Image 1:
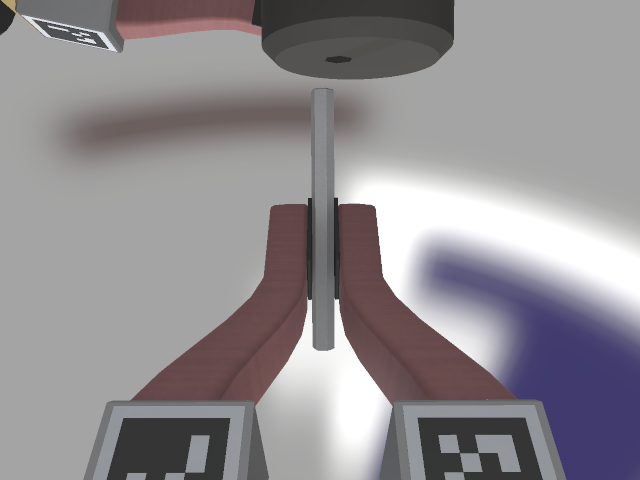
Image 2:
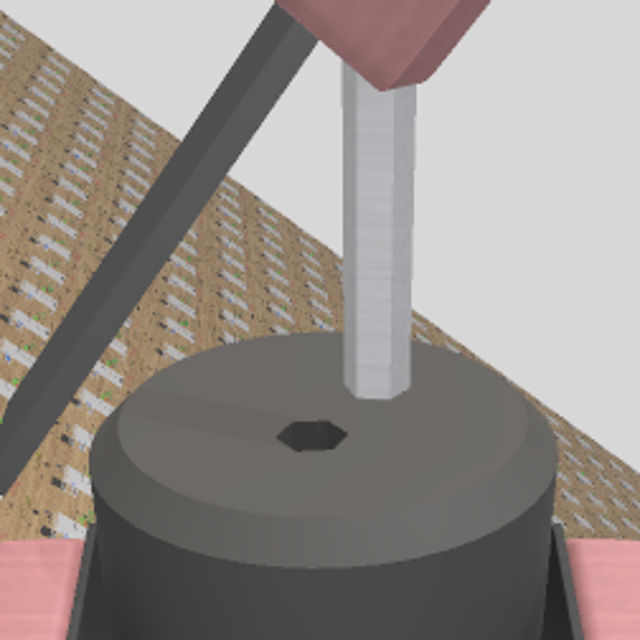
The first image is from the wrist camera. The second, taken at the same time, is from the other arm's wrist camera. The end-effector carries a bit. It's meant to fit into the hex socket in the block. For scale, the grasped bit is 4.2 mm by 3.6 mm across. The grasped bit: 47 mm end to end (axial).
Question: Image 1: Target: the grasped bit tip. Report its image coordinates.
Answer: (322, 89)

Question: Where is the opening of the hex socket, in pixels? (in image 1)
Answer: (338, 59)

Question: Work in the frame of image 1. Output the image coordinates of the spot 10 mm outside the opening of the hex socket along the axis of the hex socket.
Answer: (338, 119)

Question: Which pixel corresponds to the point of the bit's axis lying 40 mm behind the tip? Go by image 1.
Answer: (323, 312)

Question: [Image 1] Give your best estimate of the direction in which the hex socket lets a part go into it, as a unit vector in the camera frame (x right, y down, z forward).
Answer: [0.00, -1.00, -0.08]

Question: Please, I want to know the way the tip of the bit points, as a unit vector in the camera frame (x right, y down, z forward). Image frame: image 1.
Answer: [0.00, -1.00, -0.08]

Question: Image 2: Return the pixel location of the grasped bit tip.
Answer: (376, 389)

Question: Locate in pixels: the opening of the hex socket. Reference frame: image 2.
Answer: (312, 435)

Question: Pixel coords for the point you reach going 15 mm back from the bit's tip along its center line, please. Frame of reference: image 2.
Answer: (378, 149)

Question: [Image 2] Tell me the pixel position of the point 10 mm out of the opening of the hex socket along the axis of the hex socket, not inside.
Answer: (308, 292)

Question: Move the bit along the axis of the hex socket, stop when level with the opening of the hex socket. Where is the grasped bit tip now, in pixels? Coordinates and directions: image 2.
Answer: (376, 448)

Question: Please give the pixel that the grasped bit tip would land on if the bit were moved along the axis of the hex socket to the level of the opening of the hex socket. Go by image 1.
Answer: (322, 65)

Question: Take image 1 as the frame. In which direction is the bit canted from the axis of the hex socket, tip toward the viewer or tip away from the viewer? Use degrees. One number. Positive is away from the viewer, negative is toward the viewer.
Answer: 0

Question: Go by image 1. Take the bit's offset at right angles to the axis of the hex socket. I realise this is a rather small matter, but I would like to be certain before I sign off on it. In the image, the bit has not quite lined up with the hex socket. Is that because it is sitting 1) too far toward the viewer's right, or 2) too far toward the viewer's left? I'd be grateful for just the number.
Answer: 2

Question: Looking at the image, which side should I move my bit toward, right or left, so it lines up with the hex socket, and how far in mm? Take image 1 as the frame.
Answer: Right, 2.8 mm

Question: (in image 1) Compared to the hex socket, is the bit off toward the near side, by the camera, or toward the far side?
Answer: Toward the far side, 3.7 mm.

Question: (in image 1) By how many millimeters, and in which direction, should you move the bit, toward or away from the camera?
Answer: 3.7 mm toward the camera

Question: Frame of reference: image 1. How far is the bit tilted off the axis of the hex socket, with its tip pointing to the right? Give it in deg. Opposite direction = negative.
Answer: 0

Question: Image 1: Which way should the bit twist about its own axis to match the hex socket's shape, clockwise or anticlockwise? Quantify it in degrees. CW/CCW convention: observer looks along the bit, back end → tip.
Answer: Anticlockwise, 13 deg
